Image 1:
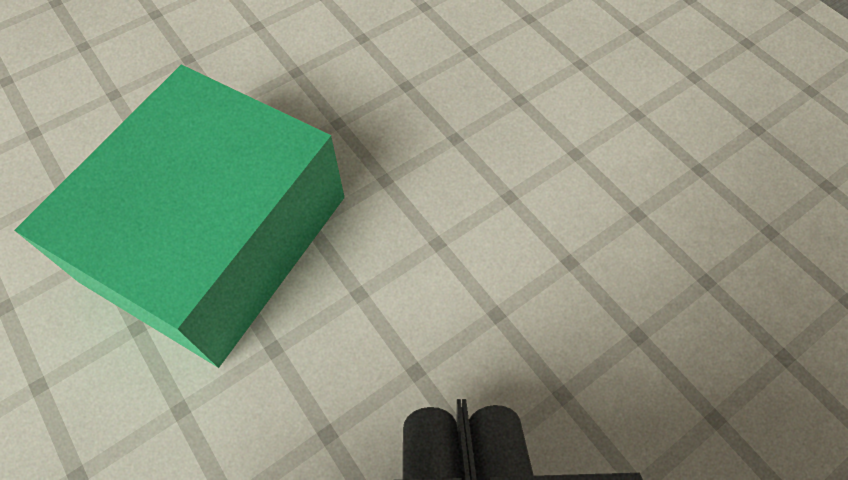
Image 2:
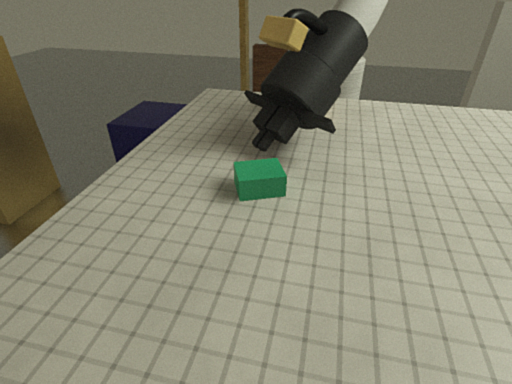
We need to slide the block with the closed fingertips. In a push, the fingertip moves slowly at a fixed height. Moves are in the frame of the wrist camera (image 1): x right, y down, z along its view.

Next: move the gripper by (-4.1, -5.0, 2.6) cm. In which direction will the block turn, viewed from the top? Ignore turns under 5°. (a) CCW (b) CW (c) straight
a
